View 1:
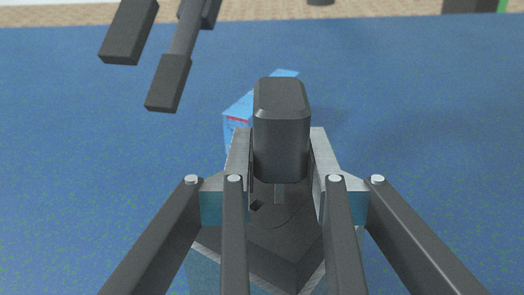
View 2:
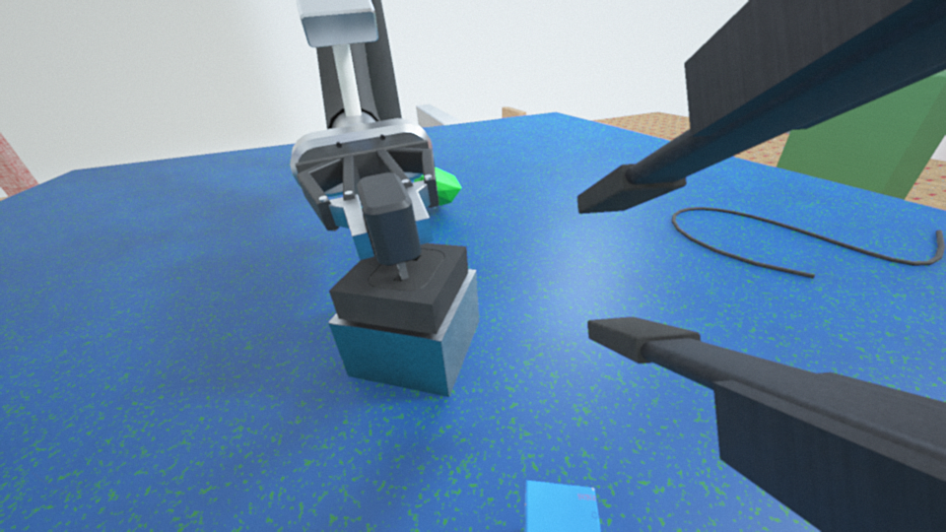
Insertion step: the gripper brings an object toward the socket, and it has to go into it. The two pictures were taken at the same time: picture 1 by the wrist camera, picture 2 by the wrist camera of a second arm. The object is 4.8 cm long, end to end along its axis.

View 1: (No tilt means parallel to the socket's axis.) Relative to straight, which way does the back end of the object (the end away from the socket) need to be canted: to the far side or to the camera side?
Camera side
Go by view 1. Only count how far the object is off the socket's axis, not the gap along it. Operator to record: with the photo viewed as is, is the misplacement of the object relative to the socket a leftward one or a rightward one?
Rightward
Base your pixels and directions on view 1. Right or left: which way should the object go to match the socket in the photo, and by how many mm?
Left, 4.2 mm
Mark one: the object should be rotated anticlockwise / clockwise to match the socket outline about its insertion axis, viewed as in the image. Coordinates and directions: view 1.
clockwise
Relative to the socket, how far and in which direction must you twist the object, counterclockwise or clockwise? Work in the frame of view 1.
Twist it 35.8° clockwise.
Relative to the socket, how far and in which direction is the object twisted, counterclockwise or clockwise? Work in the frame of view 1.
It's twisted 35.8° counterclockwise.
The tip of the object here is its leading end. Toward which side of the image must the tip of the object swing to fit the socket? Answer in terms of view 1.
Right
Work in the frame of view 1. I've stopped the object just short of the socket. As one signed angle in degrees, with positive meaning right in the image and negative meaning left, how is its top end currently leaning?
2.1°
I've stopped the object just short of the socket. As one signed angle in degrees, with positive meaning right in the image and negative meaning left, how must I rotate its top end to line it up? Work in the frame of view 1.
-2.1°
